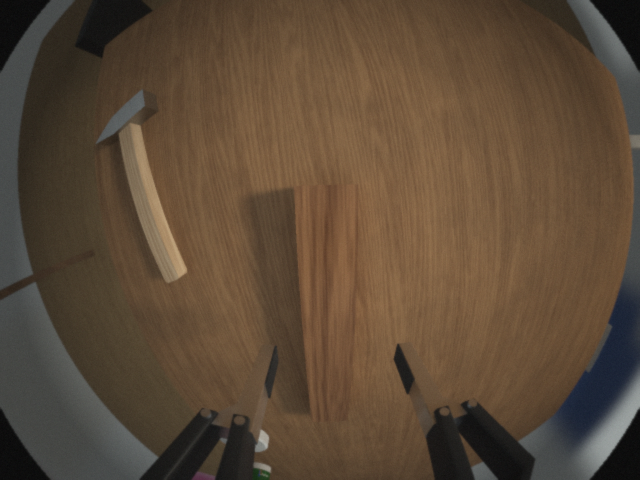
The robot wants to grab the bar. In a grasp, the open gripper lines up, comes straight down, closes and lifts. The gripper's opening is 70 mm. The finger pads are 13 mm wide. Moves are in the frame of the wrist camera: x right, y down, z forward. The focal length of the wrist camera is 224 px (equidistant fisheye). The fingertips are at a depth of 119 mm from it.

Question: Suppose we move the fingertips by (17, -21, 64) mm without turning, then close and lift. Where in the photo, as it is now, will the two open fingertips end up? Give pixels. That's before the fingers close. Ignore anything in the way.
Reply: (311, 295) and (392, 294)

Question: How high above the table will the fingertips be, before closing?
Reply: 12 mm

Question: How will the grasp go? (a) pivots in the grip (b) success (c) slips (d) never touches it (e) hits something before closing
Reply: e

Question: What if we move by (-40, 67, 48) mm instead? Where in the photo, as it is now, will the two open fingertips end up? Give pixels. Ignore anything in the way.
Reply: (248, 387) and (325, 392)

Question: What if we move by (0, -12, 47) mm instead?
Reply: (287, 310) and (377, 310)
